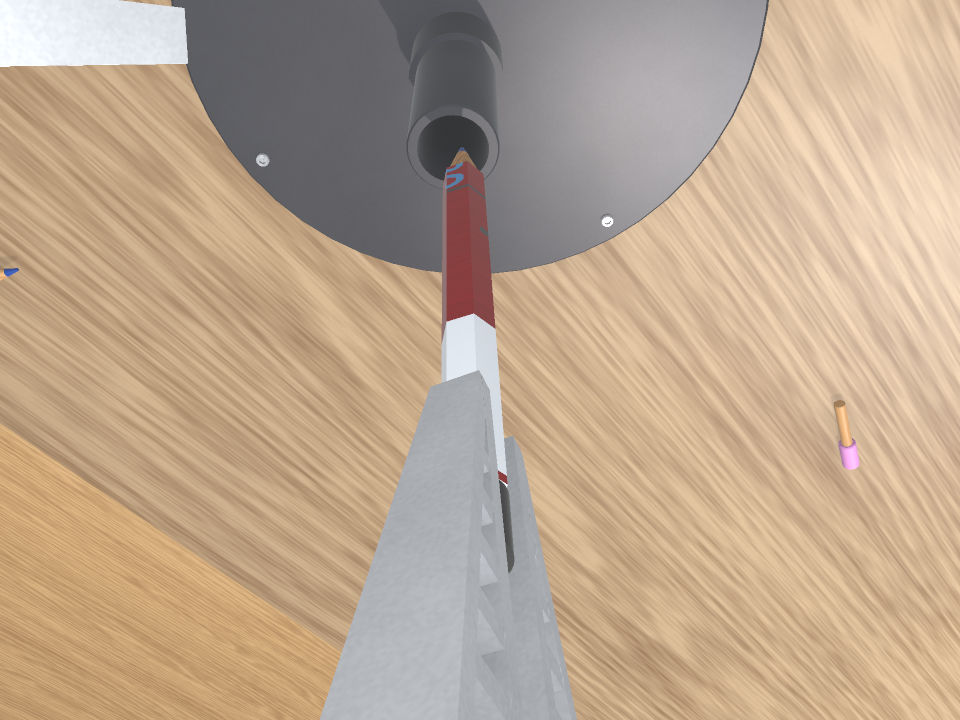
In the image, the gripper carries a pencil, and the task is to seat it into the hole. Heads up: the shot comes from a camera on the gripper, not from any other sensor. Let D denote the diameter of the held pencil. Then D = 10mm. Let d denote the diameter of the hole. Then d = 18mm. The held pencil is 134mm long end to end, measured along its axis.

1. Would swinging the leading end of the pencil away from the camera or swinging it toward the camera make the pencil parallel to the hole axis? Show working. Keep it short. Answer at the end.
If it were straight, the pencil would be seen about 26° from end-on
It's seen about 23° from end-on
Its back end leans 26 - 23 = 3° toward the camera, so its leading end points away from the camera
So: toward
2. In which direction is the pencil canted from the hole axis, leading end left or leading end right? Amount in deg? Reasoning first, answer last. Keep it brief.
Leading end at [462, 149]
50 mm back along its center line: [465, 247]
If it were straight, that would be at [459, 257]
The difference has a component of 5.9 px right
At about 4.92 px/mm, that's 5.9 / 4.92 = 1.2 mm
Its back end leans asin(1.2 / 50) = 1° that way, so its leading end points left
So: 1 degree left
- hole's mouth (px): [453, 149]
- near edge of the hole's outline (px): [454, 115]
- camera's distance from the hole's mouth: 23.4 cm
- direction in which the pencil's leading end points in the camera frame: [-0.03, -0.58, 0.81]
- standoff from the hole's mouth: 1.1 mm
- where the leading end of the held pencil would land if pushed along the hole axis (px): [462, 147]
